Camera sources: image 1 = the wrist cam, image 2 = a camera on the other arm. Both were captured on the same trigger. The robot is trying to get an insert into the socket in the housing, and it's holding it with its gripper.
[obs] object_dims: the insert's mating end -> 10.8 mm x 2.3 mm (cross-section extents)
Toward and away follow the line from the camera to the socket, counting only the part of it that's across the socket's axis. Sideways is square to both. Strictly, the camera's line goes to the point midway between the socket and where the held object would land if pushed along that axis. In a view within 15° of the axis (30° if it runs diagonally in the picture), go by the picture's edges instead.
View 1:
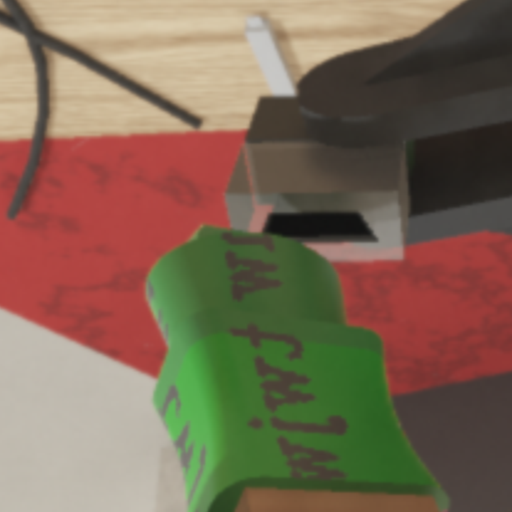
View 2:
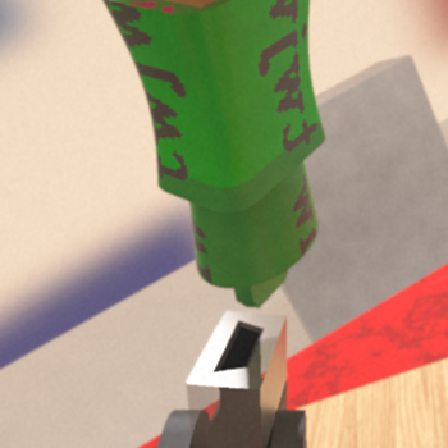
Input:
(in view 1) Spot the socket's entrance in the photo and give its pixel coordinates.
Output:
(316, 227)
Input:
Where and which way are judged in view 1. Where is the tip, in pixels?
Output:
(231, 235)
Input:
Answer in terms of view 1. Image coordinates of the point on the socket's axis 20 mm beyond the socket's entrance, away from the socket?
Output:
(289, 343)
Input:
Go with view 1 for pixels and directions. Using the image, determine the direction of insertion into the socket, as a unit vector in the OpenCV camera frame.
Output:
[-0.03, -0.59, 0.80]
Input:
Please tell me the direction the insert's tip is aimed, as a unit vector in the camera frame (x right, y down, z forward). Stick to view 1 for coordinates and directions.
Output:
[-0.36, -0.58, 0.73]
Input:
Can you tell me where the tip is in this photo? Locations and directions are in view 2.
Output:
(268, 292)
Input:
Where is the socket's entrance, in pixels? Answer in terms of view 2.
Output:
(241, 345)
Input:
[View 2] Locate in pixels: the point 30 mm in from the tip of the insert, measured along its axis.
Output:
(235, 102)
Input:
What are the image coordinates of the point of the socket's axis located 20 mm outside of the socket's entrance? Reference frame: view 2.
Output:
(234, 206)
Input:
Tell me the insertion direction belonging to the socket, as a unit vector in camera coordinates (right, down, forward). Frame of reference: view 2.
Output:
[-0.02, 0.90, 0.43]
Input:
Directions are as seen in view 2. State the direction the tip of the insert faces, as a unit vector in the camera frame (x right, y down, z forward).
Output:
[0.05, 0.71, 0.70]
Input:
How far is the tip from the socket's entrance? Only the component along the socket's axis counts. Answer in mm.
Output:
4.3 mm
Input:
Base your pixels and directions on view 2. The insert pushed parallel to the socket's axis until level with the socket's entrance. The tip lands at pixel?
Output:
(268, 317)
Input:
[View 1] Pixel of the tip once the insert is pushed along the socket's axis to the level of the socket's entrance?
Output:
(238, 213)
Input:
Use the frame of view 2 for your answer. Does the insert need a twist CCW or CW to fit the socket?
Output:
It needs a 26° twist CCW.
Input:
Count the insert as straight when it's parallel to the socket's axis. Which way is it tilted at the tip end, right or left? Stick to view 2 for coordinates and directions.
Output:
right
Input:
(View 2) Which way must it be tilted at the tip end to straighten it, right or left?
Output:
left
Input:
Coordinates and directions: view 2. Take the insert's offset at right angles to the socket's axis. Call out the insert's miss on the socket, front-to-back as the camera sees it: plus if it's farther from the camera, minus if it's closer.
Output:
+7.5 mm
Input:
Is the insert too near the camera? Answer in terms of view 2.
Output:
No
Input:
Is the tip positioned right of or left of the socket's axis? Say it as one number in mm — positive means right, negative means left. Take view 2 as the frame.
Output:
4.0
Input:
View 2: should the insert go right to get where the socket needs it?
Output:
no
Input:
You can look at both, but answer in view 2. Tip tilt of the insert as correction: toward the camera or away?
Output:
As correction, the tip should be tilted 19° toward the camera.
